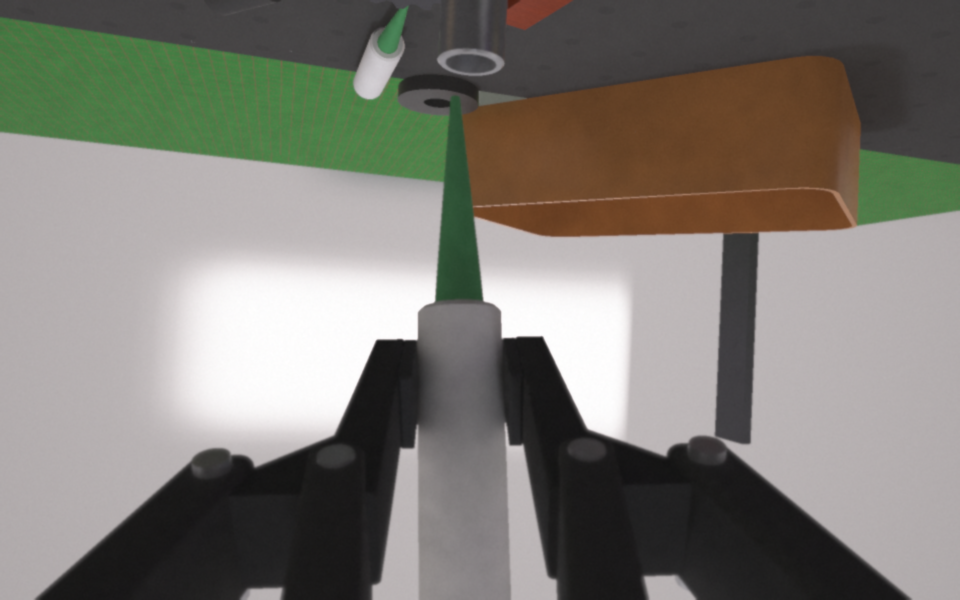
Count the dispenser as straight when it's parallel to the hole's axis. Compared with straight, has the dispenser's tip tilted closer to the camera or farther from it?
Farther from the camera.
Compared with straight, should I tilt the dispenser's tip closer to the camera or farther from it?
Closer to the camera.
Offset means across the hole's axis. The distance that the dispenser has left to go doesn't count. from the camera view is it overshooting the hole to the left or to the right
to the left
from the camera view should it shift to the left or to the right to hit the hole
to the right
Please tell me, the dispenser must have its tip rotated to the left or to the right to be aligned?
To the right.
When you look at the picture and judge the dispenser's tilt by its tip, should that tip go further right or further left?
The tip should go further right.
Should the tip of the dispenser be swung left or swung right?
It should be swung right.
